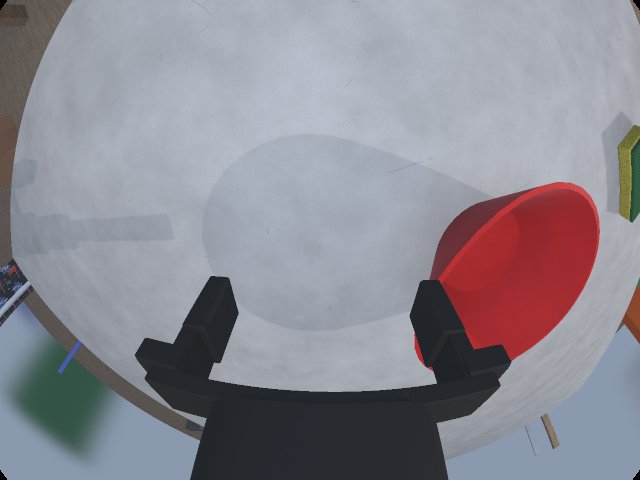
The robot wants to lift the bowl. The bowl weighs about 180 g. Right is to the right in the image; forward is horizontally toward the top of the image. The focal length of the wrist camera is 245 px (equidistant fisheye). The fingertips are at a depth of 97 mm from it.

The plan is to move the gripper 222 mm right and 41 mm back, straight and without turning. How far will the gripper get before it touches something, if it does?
All the way
